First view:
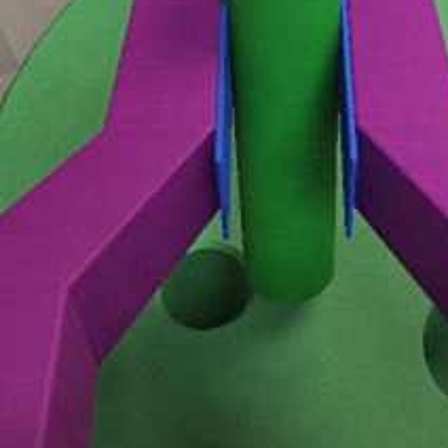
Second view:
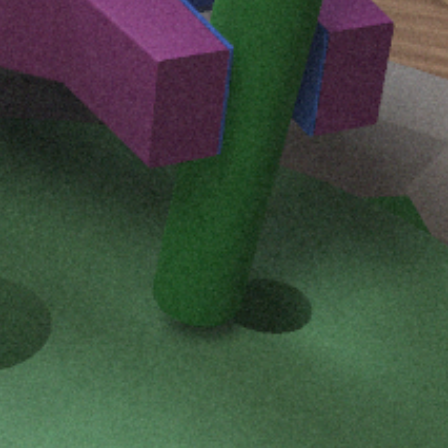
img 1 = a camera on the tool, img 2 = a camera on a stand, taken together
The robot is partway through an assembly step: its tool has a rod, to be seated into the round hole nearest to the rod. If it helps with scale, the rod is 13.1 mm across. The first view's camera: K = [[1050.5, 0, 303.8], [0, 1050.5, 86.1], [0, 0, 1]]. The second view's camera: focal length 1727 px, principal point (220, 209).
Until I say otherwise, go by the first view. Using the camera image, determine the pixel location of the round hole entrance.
(205, 285)

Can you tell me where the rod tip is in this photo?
(289, 266)

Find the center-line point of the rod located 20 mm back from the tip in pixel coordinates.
(287, 172)

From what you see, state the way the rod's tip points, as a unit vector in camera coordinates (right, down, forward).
[0.01, 0.74, 0.67]

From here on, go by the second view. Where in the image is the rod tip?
(197, 293)

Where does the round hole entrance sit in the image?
(268, 301)

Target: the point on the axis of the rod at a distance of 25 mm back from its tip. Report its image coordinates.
(228, 162)

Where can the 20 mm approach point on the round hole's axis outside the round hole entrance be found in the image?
(284, 189)

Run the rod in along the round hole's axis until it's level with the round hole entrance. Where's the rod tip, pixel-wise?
(194, 319)

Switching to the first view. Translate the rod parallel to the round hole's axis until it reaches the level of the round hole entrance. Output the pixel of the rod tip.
(289, 282)

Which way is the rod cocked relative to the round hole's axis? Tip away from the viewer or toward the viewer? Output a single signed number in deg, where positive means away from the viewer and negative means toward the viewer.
-9

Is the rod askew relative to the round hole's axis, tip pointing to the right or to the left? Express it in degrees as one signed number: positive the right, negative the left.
0

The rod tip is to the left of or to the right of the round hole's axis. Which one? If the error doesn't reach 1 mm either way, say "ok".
Right

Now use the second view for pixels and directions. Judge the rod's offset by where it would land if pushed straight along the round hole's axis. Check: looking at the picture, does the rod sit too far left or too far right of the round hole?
Too far left

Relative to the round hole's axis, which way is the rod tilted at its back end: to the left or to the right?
Right

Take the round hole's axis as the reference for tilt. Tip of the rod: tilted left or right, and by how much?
Left by 5°
